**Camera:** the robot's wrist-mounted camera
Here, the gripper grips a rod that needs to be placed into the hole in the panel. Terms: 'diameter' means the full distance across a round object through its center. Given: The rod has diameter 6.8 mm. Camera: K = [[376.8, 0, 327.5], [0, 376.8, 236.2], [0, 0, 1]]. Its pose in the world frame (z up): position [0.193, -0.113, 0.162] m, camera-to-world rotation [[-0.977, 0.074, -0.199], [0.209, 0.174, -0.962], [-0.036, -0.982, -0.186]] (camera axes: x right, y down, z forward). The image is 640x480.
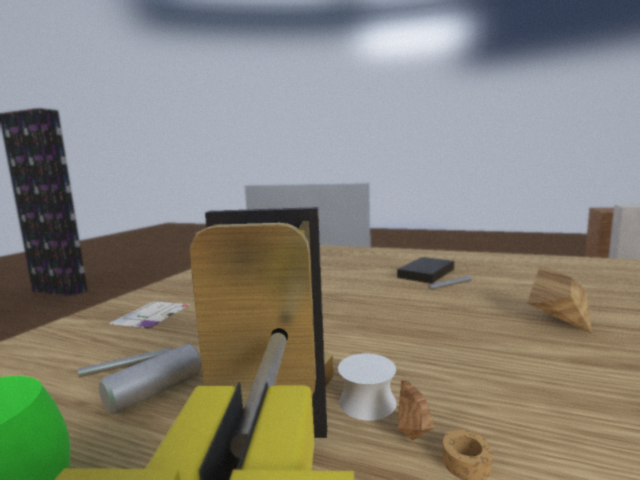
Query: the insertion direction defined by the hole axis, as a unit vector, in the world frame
[-0.23, -0.97, 0.00]
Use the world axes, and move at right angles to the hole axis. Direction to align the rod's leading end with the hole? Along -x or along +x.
+x
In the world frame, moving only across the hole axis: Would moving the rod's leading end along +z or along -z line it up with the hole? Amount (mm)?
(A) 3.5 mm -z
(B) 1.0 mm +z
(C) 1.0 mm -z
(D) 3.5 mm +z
A
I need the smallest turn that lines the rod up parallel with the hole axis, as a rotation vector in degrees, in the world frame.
[-4, 1, -2]
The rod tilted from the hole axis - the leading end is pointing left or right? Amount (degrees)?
0.4 degrees left
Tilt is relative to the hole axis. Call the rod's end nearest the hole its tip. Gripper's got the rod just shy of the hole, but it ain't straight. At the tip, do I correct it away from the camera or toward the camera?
Toward
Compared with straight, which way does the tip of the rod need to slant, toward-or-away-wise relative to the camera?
Toward the camera
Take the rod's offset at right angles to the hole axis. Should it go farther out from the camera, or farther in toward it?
Farther out from the camera, 3.8 mm.
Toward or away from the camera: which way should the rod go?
Away from the camera
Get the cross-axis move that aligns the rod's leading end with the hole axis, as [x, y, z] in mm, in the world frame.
[1.4, -0.3, -3.5]
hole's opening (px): (279, 336)
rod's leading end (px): (278, 340)
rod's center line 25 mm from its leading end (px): (269, 369)
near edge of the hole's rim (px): (281, 328)
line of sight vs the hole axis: 26.9 degrees
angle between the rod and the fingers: 7.5 degrees
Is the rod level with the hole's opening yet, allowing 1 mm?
no
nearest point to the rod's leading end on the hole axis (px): (275, 348)
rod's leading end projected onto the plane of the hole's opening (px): (282, 329)
